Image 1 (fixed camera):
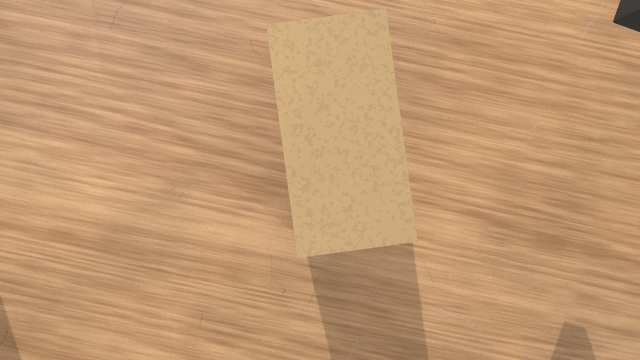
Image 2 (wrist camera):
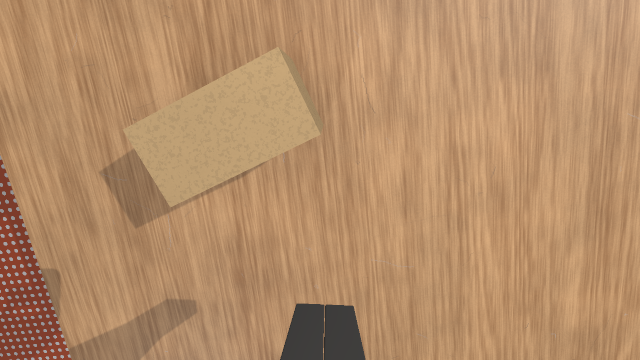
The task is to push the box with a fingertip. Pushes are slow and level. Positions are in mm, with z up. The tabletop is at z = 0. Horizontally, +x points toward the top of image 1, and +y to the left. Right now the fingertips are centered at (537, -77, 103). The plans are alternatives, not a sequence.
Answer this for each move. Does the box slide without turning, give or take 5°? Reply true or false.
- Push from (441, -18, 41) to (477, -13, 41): true
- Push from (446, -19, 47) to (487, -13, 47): true
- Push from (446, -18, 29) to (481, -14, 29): true
